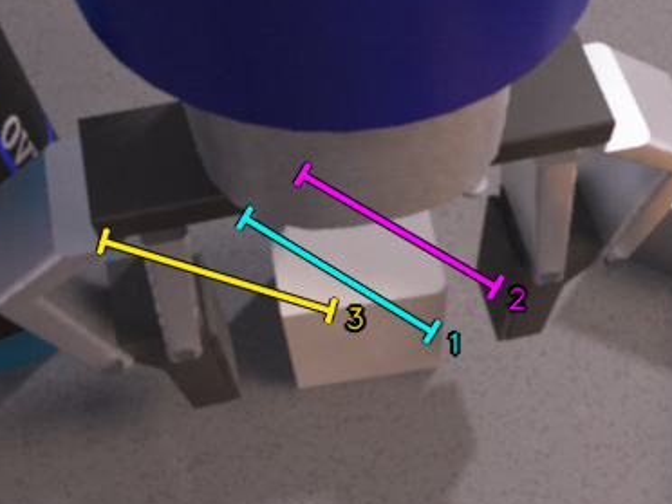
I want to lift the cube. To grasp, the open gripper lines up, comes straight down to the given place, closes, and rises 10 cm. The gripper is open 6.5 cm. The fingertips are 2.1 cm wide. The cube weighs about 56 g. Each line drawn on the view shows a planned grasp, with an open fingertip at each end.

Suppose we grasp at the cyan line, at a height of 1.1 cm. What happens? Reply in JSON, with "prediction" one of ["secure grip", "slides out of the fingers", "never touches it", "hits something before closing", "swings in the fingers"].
{"prediction": "hits something before closing"}
